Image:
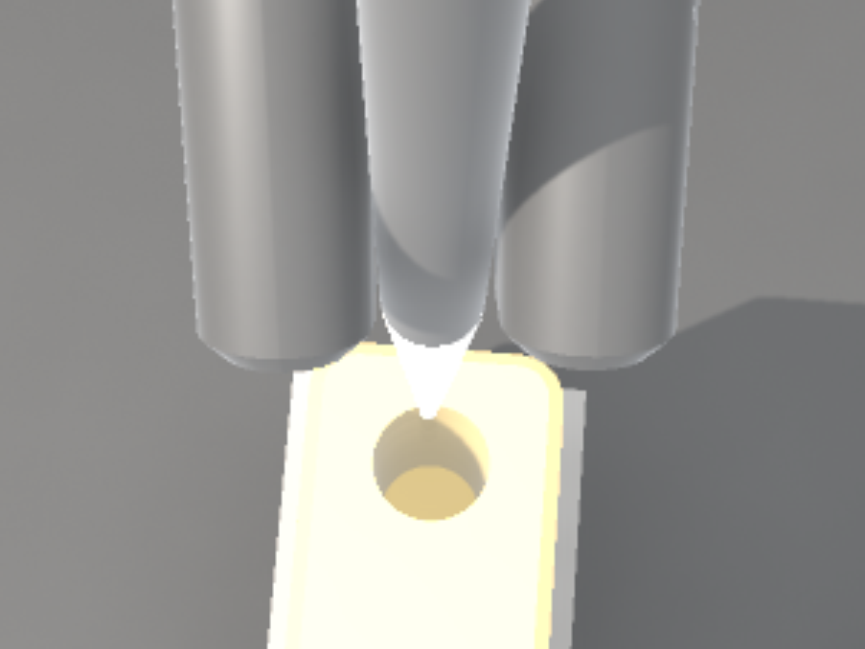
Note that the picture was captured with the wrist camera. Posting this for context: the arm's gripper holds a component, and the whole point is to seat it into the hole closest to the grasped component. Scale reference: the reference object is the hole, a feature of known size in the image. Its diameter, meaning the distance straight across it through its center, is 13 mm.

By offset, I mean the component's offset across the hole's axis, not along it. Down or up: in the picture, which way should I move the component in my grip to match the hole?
up
